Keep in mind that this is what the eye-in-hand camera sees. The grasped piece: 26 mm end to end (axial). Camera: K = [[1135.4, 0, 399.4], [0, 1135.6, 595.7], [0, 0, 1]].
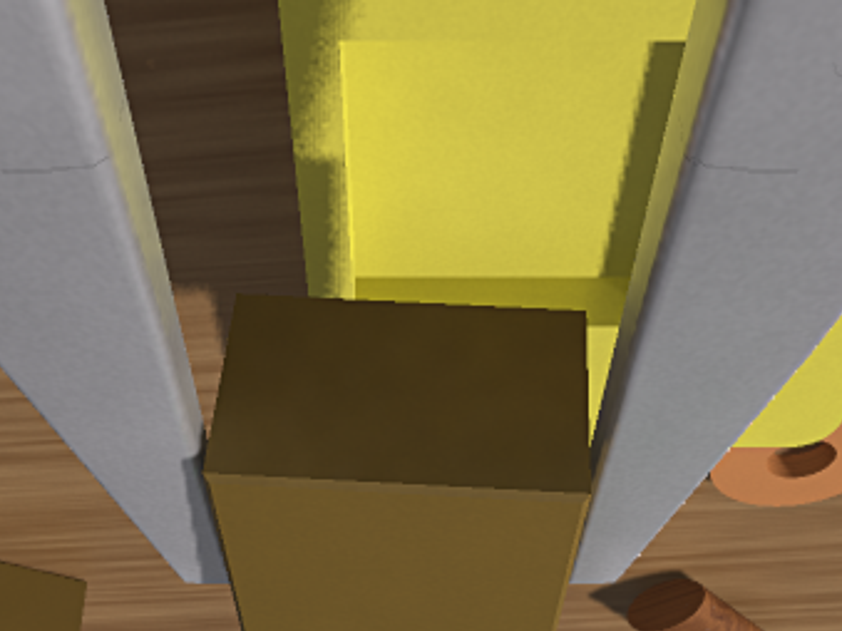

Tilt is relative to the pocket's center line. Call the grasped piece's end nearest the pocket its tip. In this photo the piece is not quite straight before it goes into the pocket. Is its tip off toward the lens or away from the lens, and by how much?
Away from the lens, 4°
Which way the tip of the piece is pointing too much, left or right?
It points too much to the right.
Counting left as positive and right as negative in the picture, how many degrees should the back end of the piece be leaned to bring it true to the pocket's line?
-3°
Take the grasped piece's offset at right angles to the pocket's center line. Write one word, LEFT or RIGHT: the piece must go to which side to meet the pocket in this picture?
RIGHT
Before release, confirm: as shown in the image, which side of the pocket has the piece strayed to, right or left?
Left
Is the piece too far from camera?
Yes
